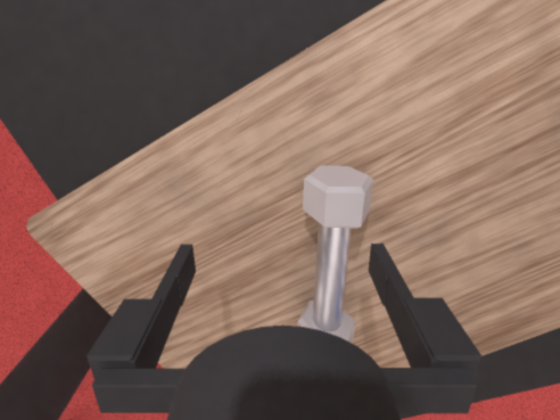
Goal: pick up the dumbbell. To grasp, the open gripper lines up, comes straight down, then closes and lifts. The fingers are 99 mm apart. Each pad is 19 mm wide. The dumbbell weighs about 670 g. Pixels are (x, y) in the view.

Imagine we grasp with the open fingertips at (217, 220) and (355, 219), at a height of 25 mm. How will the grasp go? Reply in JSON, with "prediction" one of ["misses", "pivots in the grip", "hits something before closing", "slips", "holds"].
{"prediction": "hits something before closing"}
